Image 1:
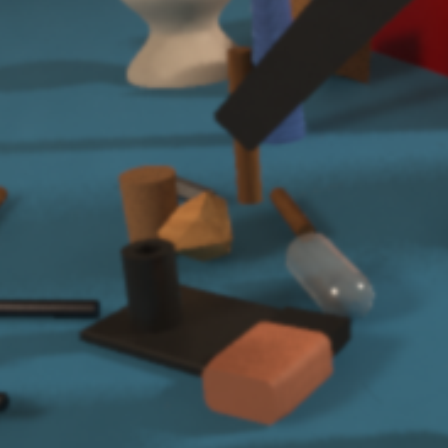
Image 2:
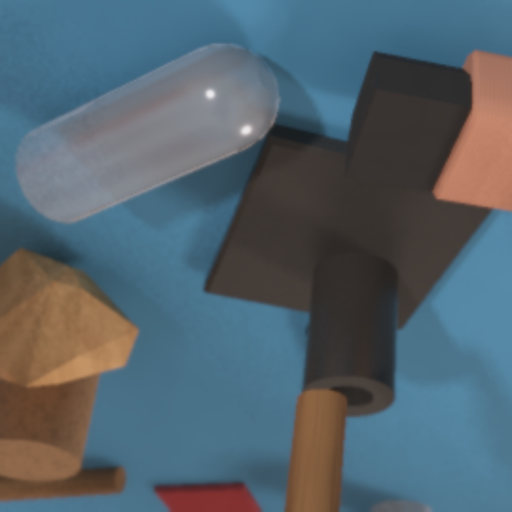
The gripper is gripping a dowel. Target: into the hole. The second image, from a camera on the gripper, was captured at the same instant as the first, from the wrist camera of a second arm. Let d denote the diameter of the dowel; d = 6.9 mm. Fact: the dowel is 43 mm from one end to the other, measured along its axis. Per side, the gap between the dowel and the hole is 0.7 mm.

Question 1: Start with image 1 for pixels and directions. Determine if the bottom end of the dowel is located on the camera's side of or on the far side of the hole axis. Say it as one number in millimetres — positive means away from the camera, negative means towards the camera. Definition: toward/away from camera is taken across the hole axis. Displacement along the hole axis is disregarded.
-11.3
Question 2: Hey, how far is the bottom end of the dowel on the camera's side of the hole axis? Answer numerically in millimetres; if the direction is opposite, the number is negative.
11.3
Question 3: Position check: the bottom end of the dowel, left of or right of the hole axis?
right
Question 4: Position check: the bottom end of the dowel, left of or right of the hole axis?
right
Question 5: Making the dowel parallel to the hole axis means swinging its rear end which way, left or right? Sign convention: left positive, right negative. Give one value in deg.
1
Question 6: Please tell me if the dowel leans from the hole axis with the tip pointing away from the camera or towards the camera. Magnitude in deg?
0°
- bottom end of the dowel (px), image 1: (250, 200)
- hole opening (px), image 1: (147, 248)
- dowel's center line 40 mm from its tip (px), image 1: (239, 61)
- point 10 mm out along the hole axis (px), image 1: (143, 217)
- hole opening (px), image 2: (348, 397)
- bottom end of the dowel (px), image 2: (322, 400)
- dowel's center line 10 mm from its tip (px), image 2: (315, 475)
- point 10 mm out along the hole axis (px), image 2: (344, 455)
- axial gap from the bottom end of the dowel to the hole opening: 15.5 mm
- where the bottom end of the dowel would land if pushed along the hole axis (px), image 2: (330, 299)
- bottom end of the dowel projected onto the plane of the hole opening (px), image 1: (255, 251)
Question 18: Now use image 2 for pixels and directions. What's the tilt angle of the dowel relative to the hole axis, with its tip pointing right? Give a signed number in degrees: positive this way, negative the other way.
0
